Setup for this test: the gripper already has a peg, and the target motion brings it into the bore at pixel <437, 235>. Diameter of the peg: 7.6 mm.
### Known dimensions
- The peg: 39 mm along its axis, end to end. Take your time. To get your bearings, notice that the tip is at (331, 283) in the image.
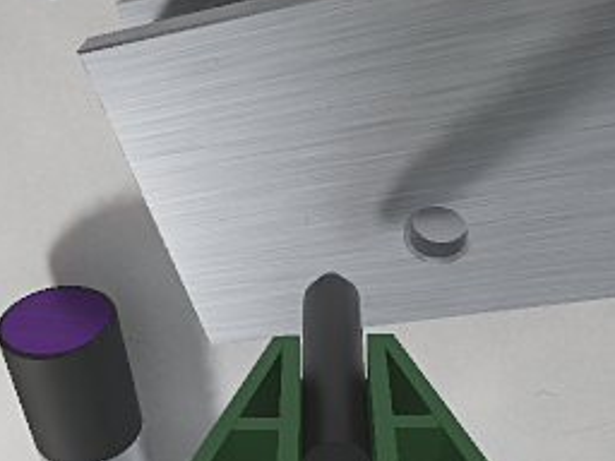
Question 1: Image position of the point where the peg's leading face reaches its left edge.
(318, 281)
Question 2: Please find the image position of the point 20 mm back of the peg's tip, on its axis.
(333, 367)
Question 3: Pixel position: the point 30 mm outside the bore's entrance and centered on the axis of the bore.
(415, 379)
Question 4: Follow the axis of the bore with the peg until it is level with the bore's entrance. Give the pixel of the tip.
(338, 256)
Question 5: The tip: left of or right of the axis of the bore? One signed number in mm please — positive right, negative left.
-13
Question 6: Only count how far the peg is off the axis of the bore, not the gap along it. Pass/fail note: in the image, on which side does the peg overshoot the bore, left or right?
Left
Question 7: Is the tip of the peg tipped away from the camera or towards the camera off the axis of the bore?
away
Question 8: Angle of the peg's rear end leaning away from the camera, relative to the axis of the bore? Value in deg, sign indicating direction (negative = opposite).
-7
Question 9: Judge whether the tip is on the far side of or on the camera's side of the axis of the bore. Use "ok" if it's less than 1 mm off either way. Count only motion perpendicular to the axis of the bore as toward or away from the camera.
far side
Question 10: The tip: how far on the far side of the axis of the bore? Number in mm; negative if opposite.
7
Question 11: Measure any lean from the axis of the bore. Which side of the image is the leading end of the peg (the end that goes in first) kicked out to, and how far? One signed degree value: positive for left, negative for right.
9°
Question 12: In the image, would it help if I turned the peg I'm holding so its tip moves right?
Yes
